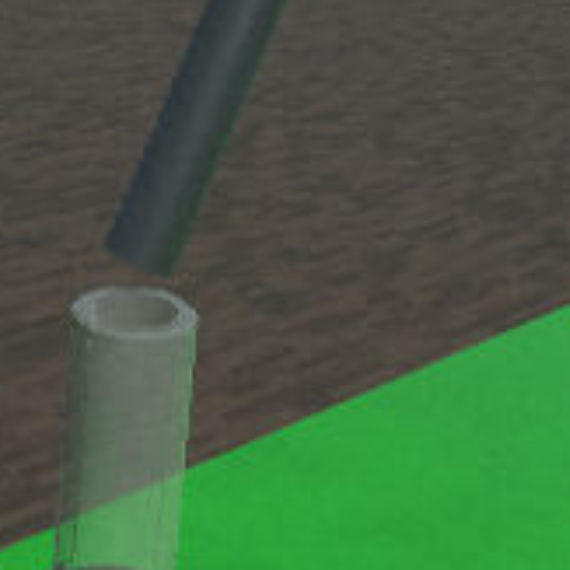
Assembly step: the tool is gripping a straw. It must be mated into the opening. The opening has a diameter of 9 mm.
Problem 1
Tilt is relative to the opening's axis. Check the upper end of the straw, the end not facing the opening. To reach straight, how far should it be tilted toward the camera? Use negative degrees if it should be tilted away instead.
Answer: 15.6°
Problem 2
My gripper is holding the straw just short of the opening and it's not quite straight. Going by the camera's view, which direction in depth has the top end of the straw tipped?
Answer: Away from the camera
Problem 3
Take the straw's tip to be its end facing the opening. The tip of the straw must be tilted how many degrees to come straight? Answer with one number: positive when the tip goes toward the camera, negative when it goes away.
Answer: -15.6°
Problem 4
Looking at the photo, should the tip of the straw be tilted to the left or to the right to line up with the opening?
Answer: To the right.
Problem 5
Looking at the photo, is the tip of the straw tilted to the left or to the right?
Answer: To the left.
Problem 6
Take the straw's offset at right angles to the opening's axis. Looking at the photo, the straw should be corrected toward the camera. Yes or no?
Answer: Yes
